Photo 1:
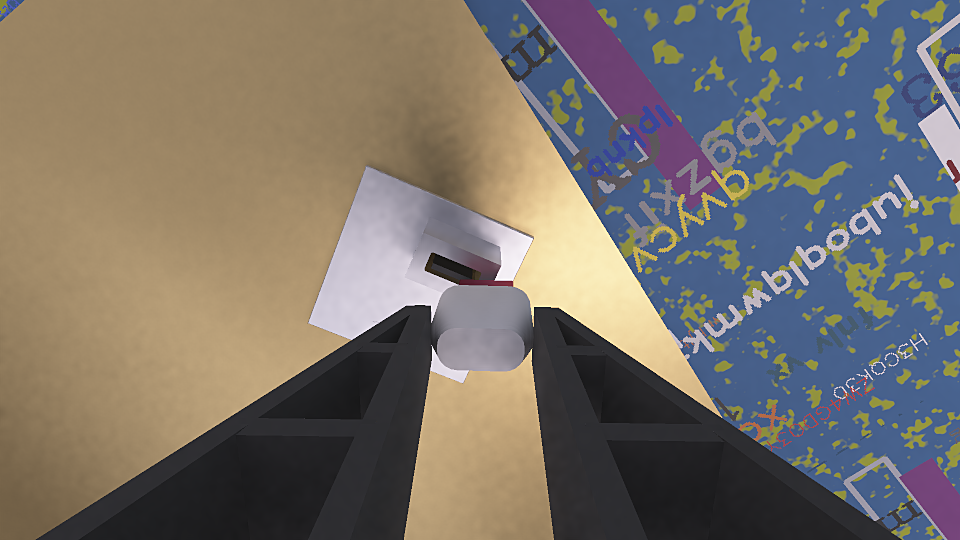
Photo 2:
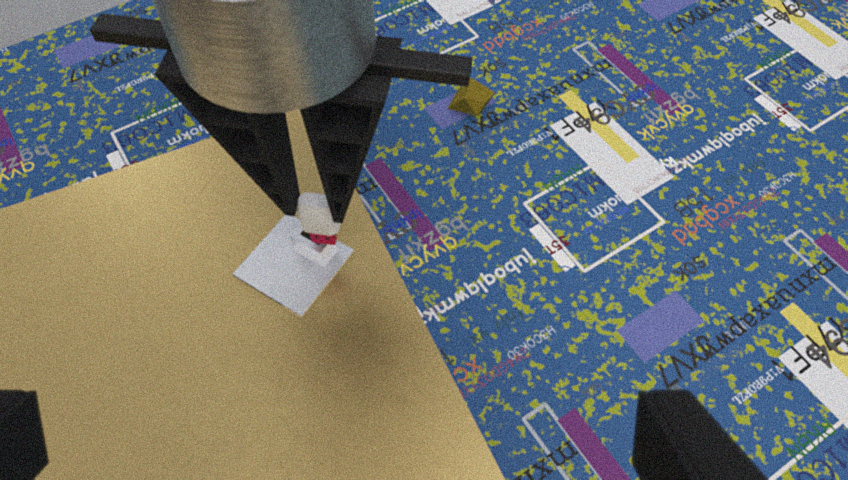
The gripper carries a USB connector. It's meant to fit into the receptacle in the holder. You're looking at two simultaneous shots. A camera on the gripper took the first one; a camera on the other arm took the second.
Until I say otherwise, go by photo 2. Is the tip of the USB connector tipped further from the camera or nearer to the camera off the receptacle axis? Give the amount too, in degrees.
Nearer, 3 degrees
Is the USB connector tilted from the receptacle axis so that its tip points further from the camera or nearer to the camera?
Nearer
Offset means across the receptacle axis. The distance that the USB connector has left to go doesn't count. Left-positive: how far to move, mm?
5.5 mm
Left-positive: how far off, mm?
-5.5 mm
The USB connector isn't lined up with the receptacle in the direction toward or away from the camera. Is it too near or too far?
Too near
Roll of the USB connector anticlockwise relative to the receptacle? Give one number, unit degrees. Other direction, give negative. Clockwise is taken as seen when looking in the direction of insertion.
23
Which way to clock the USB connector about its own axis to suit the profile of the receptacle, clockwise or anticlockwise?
Clockwise
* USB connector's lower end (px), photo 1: (486, 289)
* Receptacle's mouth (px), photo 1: (452, 271)
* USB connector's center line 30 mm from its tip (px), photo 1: (481, 343)
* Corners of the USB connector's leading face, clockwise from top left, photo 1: (459, 279), (513, 280), (512, 299), (459, 298)
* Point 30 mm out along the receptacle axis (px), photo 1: (442, 327)
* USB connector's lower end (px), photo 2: (324, 240)
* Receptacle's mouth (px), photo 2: (312, 236)
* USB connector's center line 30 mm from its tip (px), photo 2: (315, 203)
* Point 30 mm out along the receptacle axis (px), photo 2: (302, 202)
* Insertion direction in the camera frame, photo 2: [0.00, 0.54, 0.84]
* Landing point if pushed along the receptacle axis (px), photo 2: (325, 243)
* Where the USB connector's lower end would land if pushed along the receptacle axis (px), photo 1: (486, 284)
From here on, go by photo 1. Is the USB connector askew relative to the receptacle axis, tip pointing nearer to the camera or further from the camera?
Further
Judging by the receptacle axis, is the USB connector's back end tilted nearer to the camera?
Yes
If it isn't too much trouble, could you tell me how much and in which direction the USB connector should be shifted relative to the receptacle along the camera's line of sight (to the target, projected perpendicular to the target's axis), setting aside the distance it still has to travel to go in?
2.4 mm toward the camera
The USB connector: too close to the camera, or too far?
Too far
